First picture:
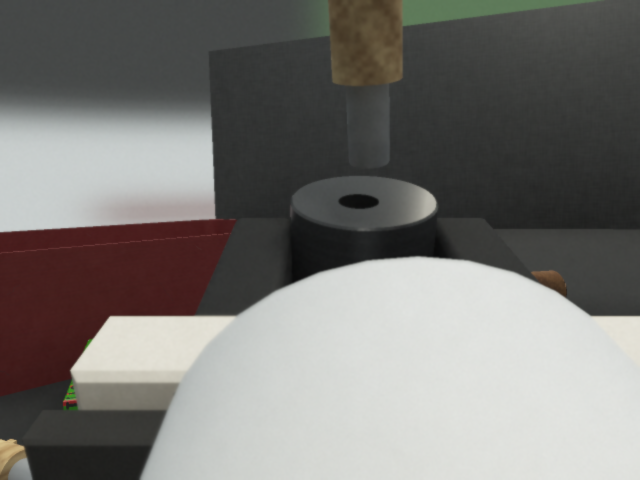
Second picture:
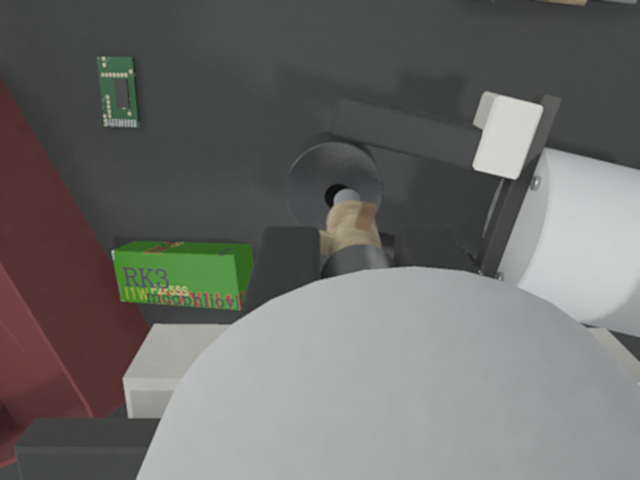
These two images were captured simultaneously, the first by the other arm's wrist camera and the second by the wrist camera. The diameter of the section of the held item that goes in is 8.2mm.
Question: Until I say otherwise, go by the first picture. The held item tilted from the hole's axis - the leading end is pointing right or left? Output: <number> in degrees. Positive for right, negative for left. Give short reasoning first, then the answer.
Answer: Leading end at (369,162)
20 mm back along its center line: (366,58)
If it were straight, that would be at (373,57)
The difference has a component of 6.8 px left
At about 5.44 px/mm, that's 6.8 / 5.44 = 1.2 mm
Its rear end leans asin(1.2 / 20) = 3° that way, so its leading end points right
Final answer: 3
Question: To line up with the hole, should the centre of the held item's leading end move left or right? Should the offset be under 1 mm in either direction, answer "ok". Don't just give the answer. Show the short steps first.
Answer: Leading end at (369,162), hole at (358,201)
Gap along the axis ≈ 9.2 mm
Pushed straight in, it lands at (367,205)
Its miss has a component of 8.9 px right
Scale that way ≈ 4.77 px/mm
Offset = 8.9 / 4.77 = 1.9 mm
Final answer: Left
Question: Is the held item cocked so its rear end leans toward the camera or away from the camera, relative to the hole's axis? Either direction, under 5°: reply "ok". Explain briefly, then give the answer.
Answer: If it were straight, the held item would be seen about 73° from end-on
It's seen about 72° from end-on
Its rear end leans 73 - 72 = 1° toward the camera, so its leading end points away from the camera
Final answer: ok
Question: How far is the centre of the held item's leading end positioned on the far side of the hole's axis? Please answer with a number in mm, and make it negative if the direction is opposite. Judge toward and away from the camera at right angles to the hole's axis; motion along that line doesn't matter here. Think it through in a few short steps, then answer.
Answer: The first picture: leading end at (369,162), hole at (358,201)
The second picture: leading end at (347,201), hole at (337,196)
Let g be the gap along the axis, d the offset away from the first picture's camera, and s the offset to the right in the first picture
s ≈ 1.9 mm
In the first picture it looks 7.9 mm out along the axis: 0.93 g + 0.36 d = 7.9
In the second picture it looks 2.6 mm across the axis (right is positive): -0.9 d + 0.43 s = 2.6
Solving: g = 9.3 mm, d = -2.0 mm
Final answer: -2.0
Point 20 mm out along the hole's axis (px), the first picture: (361,105)
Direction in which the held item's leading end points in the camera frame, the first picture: [0.06, 0.89, 0.44]
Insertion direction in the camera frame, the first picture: [0.00, 0.90, 0.43]
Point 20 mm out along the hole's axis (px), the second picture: (340,216)
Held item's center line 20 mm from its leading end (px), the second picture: (351,227)
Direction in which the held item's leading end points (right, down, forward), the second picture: [-0.01, -0.41, 0.91]
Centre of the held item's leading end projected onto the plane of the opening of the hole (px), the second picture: (345,193)
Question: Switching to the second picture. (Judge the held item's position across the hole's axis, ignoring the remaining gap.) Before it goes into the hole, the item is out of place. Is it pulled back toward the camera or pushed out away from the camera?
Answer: Pulled back
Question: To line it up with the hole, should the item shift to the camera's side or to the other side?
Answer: the other side
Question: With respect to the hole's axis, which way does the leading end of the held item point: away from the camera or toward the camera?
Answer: Toward
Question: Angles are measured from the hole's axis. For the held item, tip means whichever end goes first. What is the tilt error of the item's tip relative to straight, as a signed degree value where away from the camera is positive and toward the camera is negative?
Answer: -4°
